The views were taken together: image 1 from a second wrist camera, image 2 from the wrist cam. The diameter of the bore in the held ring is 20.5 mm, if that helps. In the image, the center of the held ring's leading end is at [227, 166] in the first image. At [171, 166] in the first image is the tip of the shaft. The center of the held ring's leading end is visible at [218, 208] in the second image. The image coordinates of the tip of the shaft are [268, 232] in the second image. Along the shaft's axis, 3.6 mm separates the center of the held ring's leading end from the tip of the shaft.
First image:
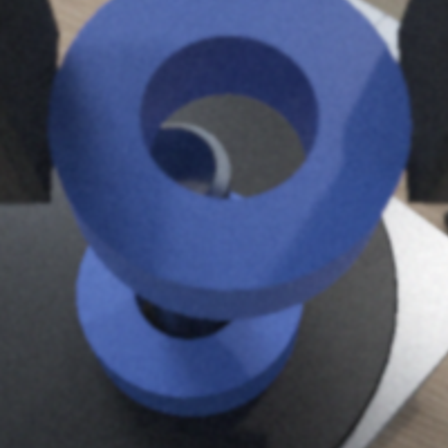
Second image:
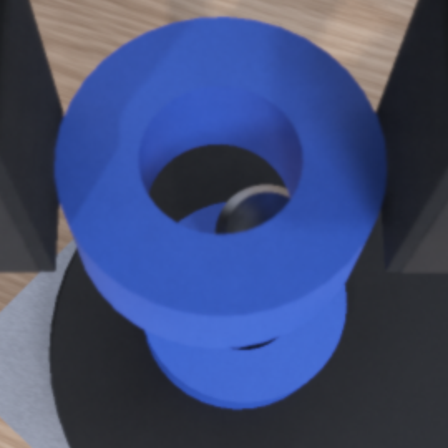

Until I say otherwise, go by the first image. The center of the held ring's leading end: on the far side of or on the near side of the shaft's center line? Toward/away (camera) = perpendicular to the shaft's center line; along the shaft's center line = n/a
Near side

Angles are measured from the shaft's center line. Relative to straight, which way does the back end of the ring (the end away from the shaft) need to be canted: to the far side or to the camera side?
Far side

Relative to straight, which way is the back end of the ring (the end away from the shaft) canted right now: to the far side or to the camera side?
Camera side

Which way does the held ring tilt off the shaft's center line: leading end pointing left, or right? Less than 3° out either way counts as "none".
none
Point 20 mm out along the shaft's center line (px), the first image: [158, 77]
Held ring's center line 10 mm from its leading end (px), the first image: [228, 132]
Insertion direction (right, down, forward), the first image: [0.03, 0.37, 0.93]
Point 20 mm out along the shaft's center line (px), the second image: [287, 181]
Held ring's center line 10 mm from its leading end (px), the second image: [220, 175]
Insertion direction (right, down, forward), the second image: [-0.03, 0.16, 0.99]
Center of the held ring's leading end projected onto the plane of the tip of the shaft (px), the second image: [217, 217]
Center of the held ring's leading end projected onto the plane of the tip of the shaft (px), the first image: [227, 179]

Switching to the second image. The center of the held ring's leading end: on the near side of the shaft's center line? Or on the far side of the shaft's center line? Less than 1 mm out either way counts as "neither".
neither
